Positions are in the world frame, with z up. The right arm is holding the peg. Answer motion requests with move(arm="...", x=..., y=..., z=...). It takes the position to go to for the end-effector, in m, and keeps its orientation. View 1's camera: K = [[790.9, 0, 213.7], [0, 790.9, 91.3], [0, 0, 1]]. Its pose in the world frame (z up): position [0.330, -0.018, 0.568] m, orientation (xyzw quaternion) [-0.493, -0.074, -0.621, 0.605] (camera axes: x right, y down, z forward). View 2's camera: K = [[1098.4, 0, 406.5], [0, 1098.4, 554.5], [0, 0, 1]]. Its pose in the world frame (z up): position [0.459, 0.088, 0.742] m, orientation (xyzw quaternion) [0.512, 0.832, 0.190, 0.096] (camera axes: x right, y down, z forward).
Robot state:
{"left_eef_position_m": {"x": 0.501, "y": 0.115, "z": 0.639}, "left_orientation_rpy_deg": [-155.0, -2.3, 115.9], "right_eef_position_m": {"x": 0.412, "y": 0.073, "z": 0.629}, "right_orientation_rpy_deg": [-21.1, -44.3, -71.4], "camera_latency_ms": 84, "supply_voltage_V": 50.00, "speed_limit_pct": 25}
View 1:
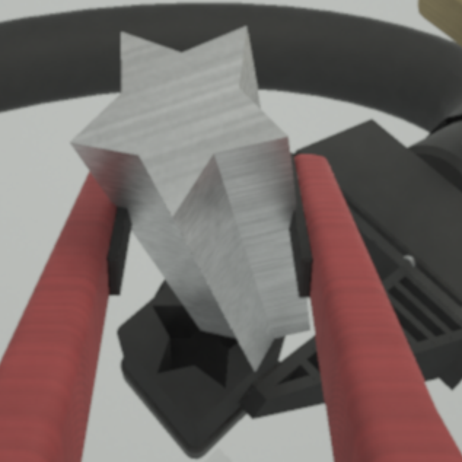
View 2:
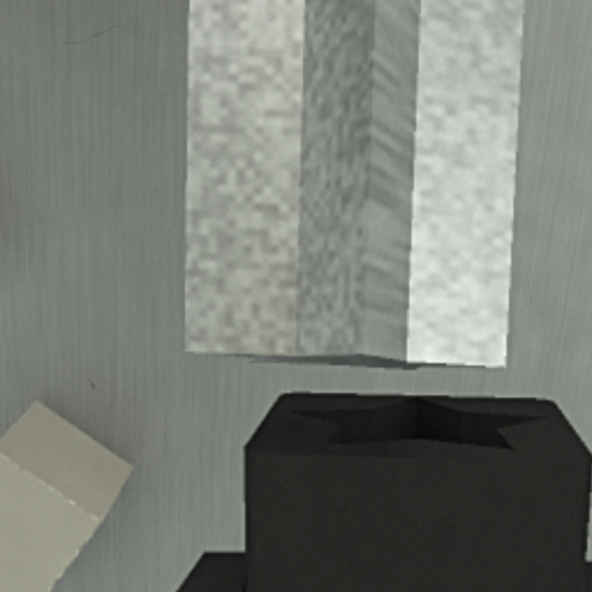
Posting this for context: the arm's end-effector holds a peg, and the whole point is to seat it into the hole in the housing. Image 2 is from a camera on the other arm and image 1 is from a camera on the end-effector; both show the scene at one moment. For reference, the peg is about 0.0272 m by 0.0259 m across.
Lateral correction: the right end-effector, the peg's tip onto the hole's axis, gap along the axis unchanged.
move(arm="right", x=0.410, y=0.080, z=0.617)
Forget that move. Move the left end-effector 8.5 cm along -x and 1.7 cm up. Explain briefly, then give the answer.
Now at {"x": 0.501, "y": 0.115, "z": 0.639}
Move by {"x": -0.085, "y": 0.000, "z": 0.017}
x: 0.501 - 0.085 = 0.416
y: 0.115 + 0.000 = 0.115
z: 0.639 + 0.017 = 0.656
Answer: move(arm="left", x=0.416, y=0.115, z=0.656)
